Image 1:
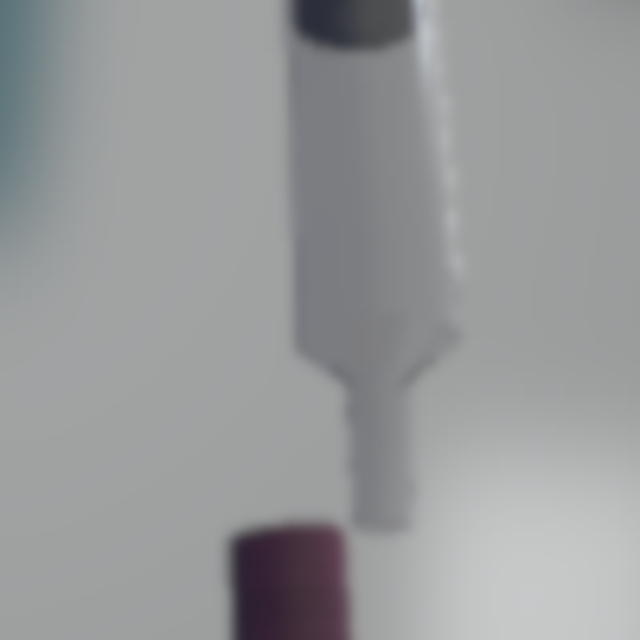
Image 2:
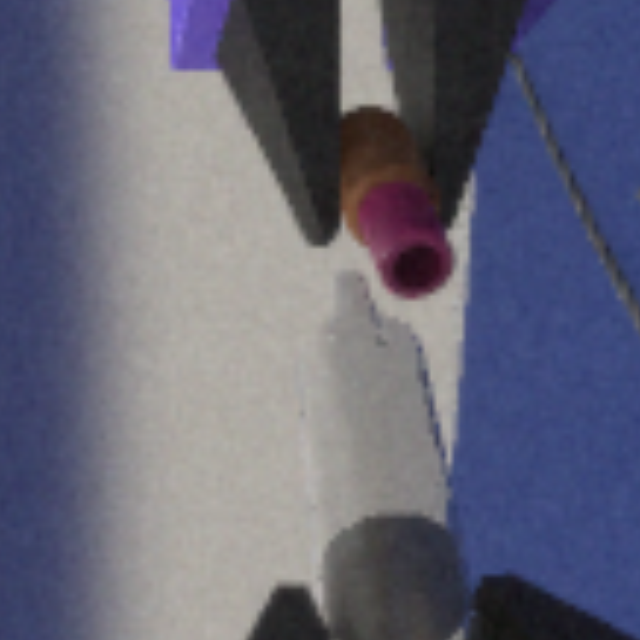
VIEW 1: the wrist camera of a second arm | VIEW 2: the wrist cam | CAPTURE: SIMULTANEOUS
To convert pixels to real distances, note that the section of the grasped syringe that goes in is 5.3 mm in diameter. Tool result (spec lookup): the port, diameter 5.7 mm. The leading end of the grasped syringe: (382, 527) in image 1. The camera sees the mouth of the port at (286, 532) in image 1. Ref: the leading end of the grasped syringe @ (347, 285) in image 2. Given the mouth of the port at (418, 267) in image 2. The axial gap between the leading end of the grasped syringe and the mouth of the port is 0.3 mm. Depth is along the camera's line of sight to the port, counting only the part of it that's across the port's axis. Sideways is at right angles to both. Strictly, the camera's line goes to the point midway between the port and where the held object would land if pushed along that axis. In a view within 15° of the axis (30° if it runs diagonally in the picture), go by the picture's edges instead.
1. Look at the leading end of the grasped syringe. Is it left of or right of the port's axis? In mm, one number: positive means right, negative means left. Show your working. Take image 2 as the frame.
Tip at (347, 285), port at (418, 267)
Gap along the axis ≈ 0.3 mm
Pushed straight in, it lands at (346, 284)
Its miss has a component of 73.0 px left
Scale that way ≈ 9.25 px/mm
Offset = 73.0 / 9.25 = 7.9 mm
Final answer: -7.9

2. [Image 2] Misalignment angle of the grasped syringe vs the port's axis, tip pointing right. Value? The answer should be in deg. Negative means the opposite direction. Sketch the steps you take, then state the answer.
Tip at (347, 285)
50 mm back along its center line: (397, 620)
If it were straight, that would be at (449, 602)
The difference has a component of 55.2 px left
At about 12.62 px/mm, that's 55.2 / 12.62 = 4.4 mm
Its rear end leans asin(4.4 / 50) = 5° that way, so its tip points right
Final answer: 5
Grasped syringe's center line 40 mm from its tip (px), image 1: (362, 51)
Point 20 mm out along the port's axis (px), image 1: (266, 268)
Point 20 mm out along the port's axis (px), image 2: (461, 369)
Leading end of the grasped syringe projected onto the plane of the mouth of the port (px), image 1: (382, 532)
